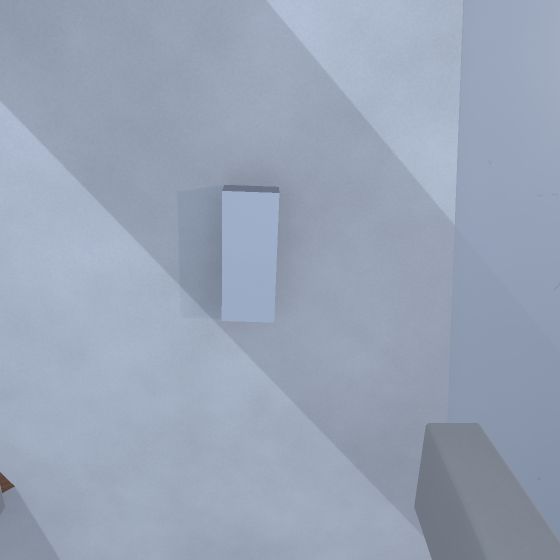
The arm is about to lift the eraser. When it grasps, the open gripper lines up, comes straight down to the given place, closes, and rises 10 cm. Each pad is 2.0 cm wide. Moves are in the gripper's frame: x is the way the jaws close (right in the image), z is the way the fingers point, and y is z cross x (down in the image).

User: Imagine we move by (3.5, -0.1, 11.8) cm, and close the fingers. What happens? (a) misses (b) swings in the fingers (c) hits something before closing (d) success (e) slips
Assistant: c

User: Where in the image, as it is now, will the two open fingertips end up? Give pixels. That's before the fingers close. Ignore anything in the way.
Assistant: (234, 255) and (428, 257)

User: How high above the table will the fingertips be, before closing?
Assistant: 0.5 cm

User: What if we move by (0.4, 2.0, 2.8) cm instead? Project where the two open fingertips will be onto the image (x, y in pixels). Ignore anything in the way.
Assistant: (83, 452) and (394, 453)

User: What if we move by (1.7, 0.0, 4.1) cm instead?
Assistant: (145, 353) and (444, 355)
